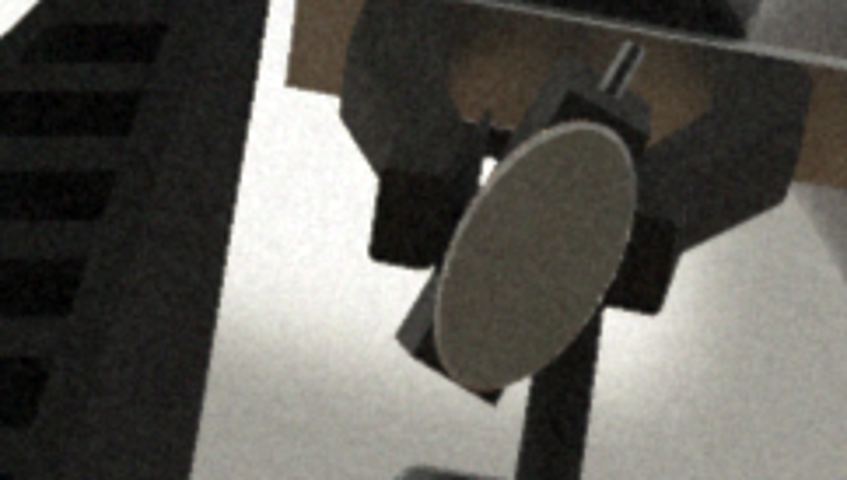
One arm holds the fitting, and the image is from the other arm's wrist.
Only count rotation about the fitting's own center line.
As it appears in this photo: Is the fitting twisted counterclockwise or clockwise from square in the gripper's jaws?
clockwise
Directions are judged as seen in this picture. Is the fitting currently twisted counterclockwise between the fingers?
no
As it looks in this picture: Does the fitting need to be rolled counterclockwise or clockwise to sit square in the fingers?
counterclockwise
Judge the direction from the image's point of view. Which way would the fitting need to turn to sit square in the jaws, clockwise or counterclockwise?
counterclockwise
